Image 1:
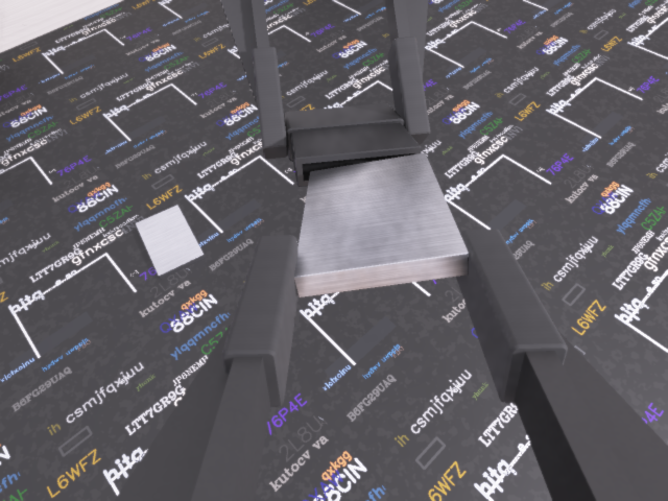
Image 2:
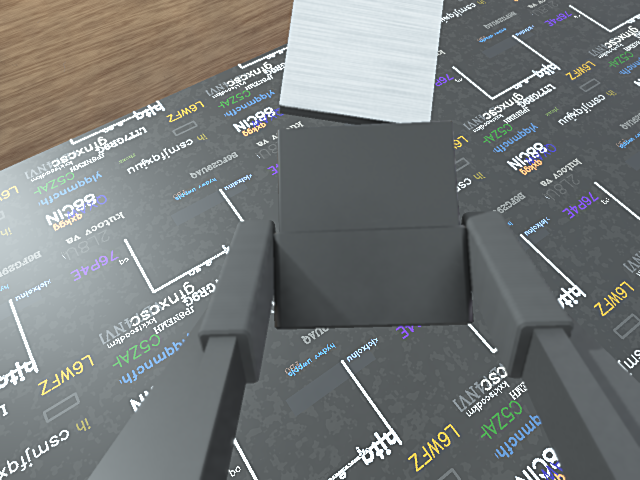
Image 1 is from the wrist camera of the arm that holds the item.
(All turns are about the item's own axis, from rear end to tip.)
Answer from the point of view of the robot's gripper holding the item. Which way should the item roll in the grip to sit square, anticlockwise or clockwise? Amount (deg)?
8 degrees clockwise
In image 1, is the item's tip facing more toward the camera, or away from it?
away
